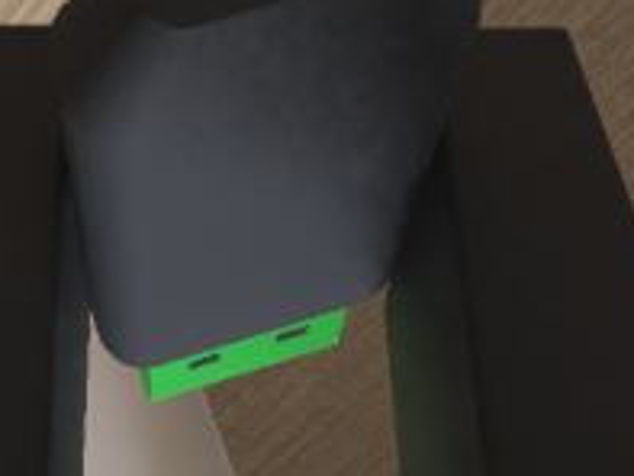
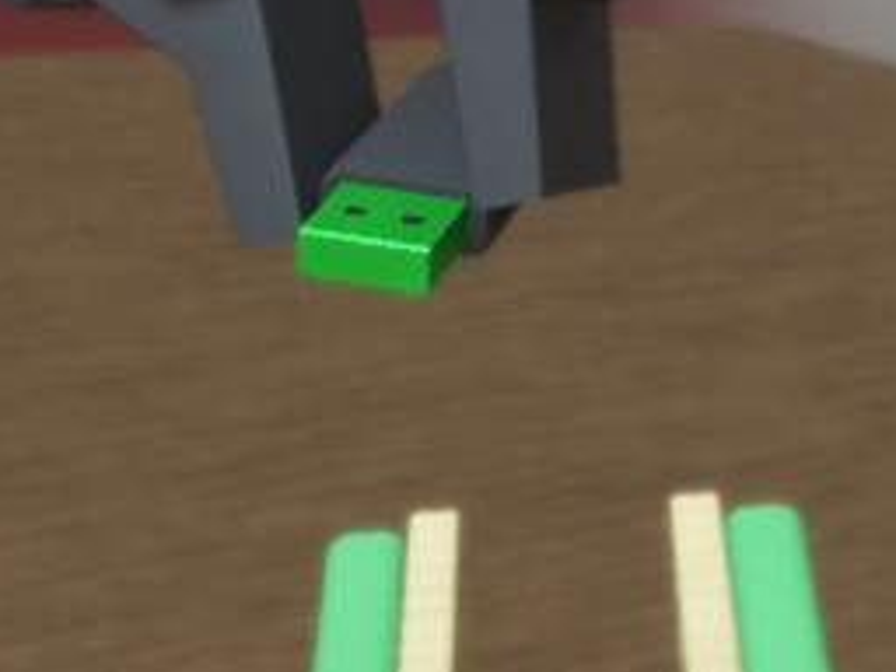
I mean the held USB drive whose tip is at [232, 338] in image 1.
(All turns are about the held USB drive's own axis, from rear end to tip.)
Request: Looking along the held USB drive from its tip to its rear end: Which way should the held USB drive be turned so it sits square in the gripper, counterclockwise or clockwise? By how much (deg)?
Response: Counterclockwise, 19 degrees

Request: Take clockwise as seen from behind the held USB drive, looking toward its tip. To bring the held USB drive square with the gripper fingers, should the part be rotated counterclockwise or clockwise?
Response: Clockwise

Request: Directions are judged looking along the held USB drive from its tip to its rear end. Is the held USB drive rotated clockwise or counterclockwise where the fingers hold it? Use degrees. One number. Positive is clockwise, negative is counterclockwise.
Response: 19
